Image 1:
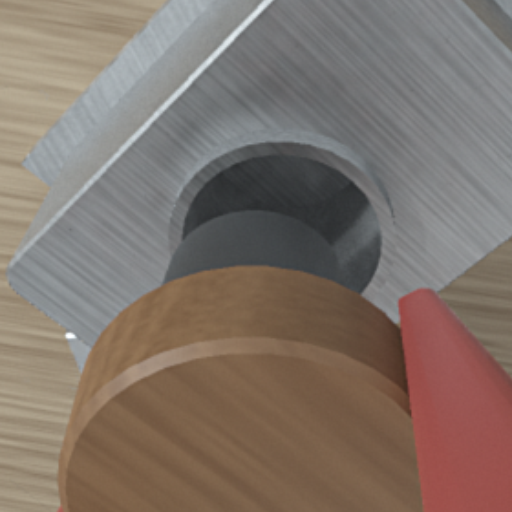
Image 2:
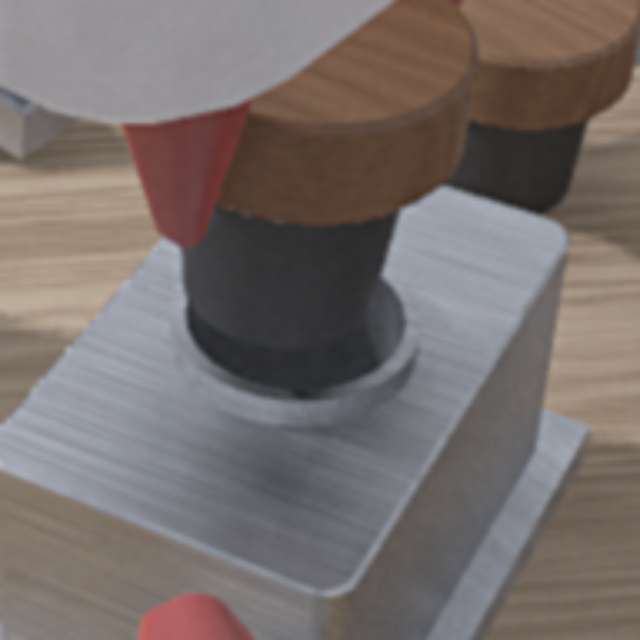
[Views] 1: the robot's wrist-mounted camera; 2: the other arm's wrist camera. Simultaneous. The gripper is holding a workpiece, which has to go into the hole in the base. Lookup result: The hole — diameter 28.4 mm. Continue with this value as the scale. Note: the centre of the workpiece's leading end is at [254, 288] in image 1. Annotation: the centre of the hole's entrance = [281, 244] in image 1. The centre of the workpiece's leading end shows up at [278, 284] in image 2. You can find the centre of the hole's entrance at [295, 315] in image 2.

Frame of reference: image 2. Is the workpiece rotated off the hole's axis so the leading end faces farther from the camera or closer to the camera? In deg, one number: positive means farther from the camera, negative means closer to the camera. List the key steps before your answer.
If it were straight, the workpiece would be seen about 50° from end-on
It's seen about 51° from end-on
Its tail end leans 51 - 50 = 1° farther from the camera, so its leading end points closer to the camera
Final answer: -1

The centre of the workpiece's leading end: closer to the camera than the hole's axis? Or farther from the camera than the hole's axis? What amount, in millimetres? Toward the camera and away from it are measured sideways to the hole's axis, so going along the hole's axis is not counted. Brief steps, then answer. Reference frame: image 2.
Image 2: leading end at [278, 284], hole at [295, 315]
Image 1: leading end at [254, 288], hole at [281, 244]
Let g be the gap along the axis, d the offset away from image 2's camera, and s the offset to the right in image 2
s ≈ -2.3 mm
In image 2 it looks 3.7 mm out along the axis: 0.75 g + 0.66 d = 3.7
In image 1 it looks 6.2 mm out along the axis: 0.52 g - 0.82 d + 0.25 s = 6.2
Solving: g = 7.8 mm, d = -3.3 mm
Final answer: Closer, 3.3 mm

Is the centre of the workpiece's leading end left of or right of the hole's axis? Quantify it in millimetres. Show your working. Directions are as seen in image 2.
Leading end at [278, 284], hole at [295, 315]
Gap along the axis ≈ 7.8 mm
Pushed straight in, it lands at [276, 331]
Its miss has a component of 18.3 px left
Scale that way ≈ 7.81 px/mm
Offset = 18.3 / 7.81 = 2.3 mm
Final answer: Left, 2.3 mm

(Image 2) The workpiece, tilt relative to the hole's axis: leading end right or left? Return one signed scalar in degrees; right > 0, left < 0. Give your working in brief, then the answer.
Leading end at [278, 284]
30 mm back along its center line: [302, 86]
If it were straight, that would be at [289, 88]
The difference has a component of 13.6 px right
At about 8.58 px/mm, that's 13.6 / 8.58 = 1.6 mm
Its tail end leans asin(1.6 / 30) = 3° that way, so its leading end points left
Final answer: -3
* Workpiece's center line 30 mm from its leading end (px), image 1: [252, 444]
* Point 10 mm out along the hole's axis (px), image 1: [278, 283]
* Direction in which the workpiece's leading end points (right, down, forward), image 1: [0.01, -0.49, 0.87]
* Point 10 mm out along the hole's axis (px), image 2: [299, 255]
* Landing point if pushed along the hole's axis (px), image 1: [258, 257]
